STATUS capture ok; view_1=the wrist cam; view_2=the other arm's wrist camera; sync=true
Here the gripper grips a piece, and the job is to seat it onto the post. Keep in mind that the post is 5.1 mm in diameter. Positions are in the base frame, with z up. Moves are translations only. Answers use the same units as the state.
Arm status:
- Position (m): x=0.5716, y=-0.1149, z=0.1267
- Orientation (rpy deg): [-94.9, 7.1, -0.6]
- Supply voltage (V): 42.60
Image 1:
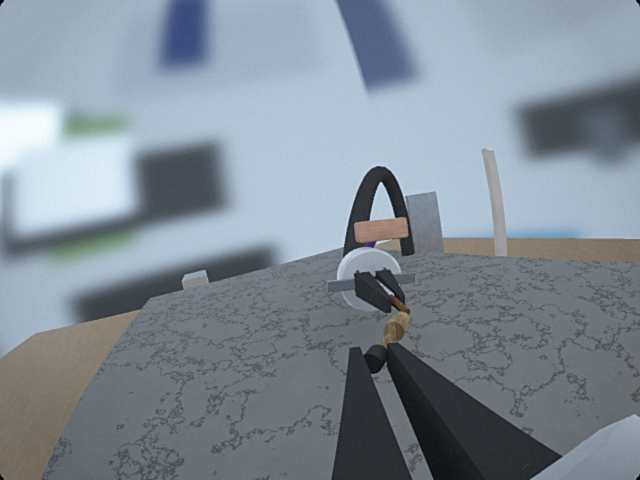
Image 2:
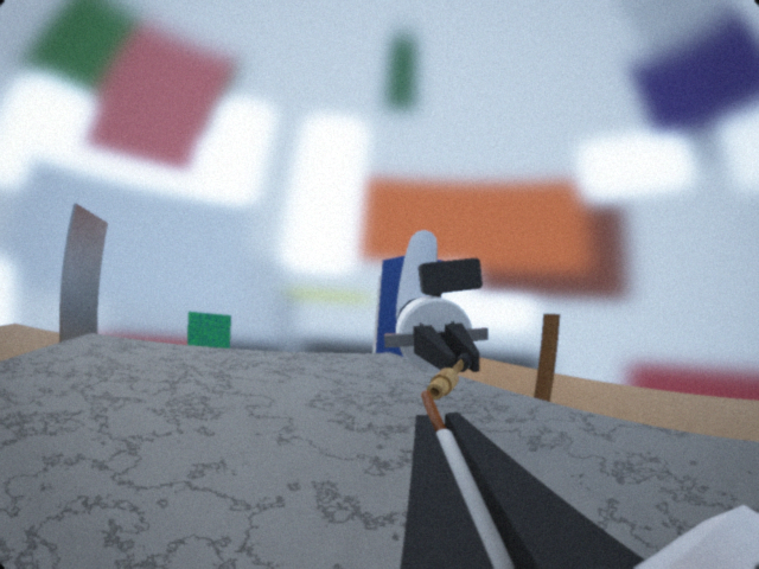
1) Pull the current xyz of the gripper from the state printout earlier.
x=0.5716, y=-0.1149, z=0.1267
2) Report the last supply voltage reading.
42.60 V
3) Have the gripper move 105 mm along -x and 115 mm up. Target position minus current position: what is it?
x=-0.1050, y=0.0000, z=0.1150
